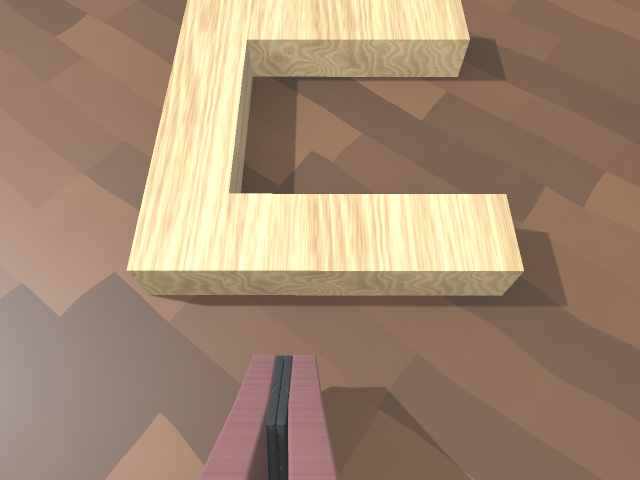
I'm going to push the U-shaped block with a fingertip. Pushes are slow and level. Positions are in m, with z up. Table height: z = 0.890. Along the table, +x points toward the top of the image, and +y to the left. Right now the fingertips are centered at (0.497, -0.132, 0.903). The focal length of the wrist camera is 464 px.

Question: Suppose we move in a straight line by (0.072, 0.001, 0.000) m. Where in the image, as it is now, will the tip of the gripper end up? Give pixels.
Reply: (290, 182)

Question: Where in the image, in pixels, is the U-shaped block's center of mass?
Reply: (295, 126)

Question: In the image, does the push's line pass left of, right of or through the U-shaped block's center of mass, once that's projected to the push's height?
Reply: Through it

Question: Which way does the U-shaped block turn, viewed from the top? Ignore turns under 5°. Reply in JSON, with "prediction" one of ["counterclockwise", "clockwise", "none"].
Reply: {"prediction": "none"}
